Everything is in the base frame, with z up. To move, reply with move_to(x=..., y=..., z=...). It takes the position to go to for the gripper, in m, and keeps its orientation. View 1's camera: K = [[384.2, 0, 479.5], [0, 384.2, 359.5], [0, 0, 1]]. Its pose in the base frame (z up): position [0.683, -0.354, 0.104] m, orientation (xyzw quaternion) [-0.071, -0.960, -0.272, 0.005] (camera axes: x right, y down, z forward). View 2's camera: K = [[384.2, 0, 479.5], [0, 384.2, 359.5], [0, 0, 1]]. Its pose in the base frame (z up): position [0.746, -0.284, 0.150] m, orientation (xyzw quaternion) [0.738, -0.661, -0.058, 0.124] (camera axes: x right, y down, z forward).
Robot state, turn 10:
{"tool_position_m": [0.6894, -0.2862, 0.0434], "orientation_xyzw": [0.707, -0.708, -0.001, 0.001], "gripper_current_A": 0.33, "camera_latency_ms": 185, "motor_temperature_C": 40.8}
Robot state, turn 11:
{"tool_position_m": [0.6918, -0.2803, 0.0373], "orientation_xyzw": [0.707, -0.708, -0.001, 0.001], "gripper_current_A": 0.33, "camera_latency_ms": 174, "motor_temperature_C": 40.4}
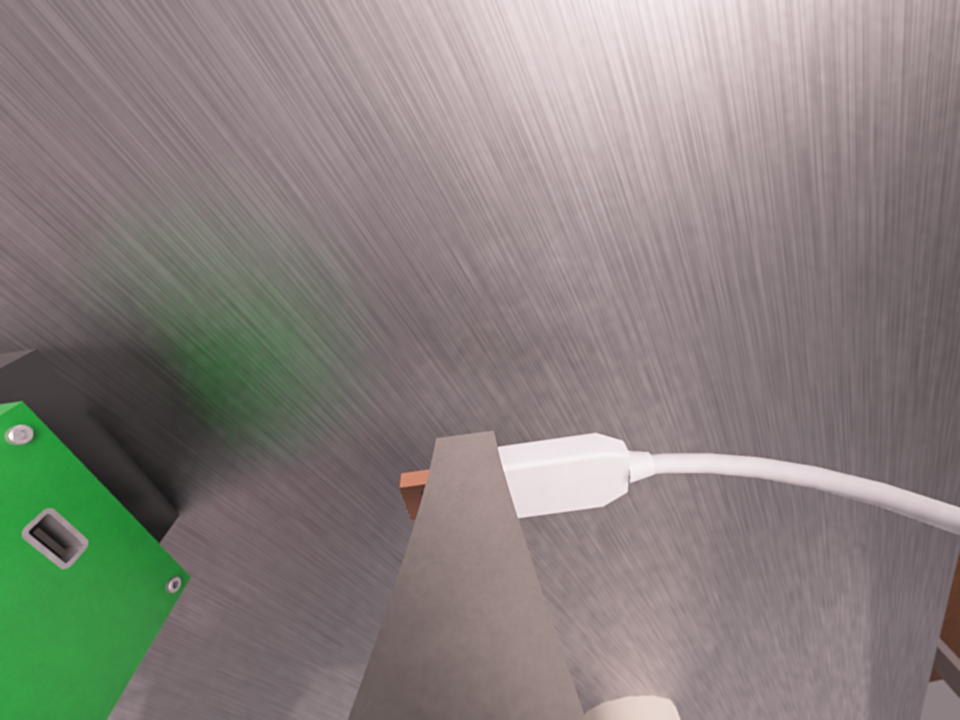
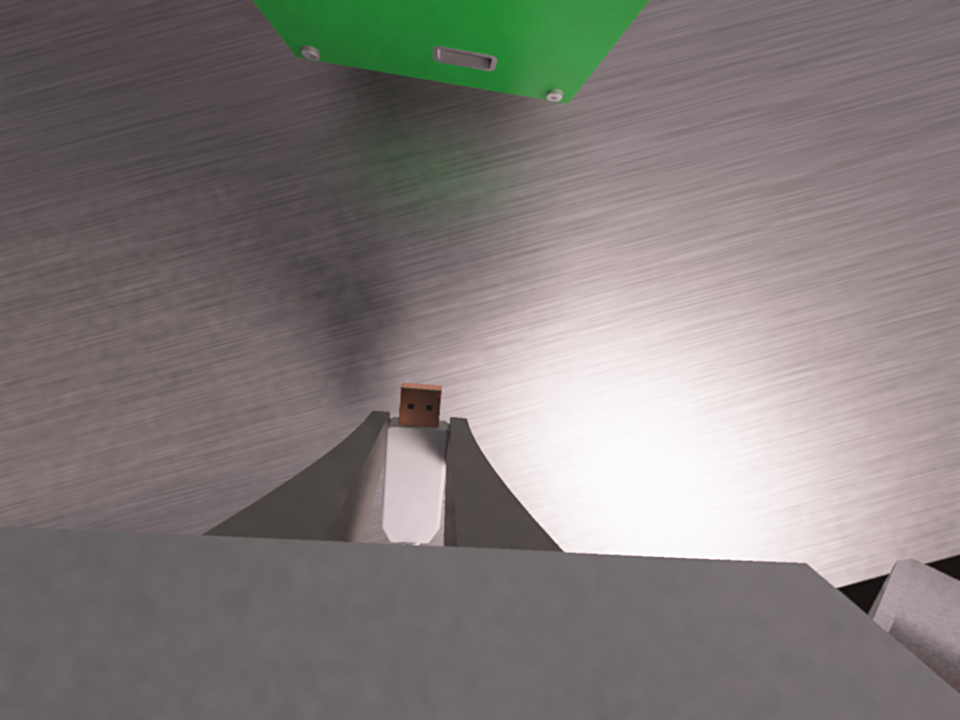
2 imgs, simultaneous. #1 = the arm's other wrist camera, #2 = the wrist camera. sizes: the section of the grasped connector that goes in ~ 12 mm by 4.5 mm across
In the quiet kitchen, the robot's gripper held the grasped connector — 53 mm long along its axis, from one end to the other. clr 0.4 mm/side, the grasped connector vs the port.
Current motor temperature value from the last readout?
40.4 C

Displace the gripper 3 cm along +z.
move_to(x=0.6918, y=-0.2803, z=0.0673)

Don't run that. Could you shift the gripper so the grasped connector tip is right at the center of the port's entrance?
move_to(x=0.7753, y=-0.2838, z=0.0392)
